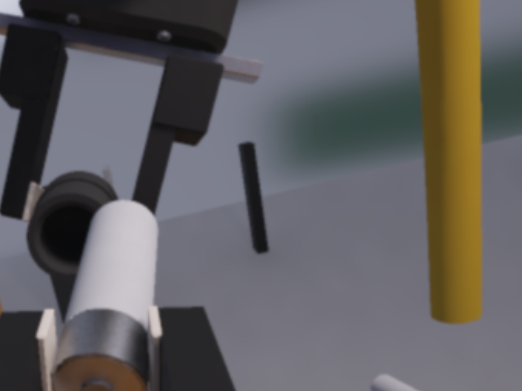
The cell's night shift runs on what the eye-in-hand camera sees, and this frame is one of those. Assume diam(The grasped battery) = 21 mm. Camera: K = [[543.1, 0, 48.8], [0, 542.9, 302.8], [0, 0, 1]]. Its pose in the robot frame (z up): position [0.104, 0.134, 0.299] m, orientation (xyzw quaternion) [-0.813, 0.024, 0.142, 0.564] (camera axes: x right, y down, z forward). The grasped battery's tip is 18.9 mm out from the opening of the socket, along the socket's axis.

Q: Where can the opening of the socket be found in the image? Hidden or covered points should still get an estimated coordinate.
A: [71, 238]
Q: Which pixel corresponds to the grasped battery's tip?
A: [123, 230]
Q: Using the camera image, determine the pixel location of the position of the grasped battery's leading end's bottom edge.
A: [122, 258]
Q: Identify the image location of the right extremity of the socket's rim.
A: [103, 239]
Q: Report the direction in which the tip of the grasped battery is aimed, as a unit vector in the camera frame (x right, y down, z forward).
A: [0.19, -0.59, 0.78]
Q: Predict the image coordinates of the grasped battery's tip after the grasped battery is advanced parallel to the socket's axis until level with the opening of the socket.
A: [123, 216]
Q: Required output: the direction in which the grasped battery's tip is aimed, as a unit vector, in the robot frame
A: [0.14, 0.96, 0.24]
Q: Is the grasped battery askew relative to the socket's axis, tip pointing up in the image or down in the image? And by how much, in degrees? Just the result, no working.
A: up, 15 deg
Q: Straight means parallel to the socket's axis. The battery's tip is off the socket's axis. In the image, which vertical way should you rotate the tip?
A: Down
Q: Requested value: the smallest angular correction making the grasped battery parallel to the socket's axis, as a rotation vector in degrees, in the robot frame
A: [-13, 0, 8]
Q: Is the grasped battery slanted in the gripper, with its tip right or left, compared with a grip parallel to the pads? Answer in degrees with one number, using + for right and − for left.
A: 5
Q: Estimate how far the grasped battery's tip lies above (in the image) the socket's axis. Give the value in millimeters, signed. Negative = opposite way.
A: 8.3
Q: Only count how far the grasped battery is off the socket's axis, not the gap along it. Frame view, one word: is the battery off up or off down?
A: up
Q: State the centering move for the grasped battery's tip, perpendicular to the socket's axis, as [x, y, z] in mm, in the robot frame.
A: [-19.5, 0.0, -3.3]
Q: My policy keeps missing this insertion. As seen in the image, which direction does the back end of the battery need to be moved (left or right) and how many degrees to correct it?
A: Right, 4 degrees
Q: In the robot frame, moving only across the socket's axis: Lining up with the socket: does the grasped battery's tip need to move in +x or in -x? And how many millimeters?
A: -x, 19.5 mm
